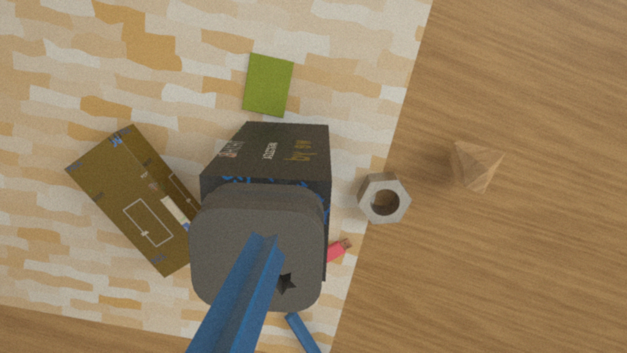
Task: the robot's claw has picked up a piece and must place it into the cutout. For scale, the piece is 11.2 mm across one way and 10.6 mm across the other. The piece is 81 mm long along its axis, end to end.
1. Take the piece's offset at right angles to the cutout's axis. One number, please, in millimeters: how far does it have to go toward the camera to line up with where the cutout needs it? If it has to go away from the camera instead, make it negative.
-36 mm

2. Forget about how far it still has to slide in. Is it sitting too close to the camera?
Yes

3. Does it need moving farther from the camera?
Yes.

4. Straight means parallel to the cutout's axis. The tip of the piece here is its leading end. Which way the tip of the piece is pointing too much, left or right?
It points too much to the right.

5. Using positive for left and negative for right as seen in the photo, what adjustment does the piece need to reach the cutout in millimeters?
-7 mm

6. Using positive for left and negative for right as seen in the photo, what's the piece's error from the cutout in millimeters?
+7 mm

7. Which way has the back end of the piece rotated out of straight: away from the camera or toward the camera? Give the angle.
Toward the camera, 2°

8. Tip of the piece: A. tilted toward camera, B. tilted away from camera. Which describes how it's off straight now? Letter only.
B

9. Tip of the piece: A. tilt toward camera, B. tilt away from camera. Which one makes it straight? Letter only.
A
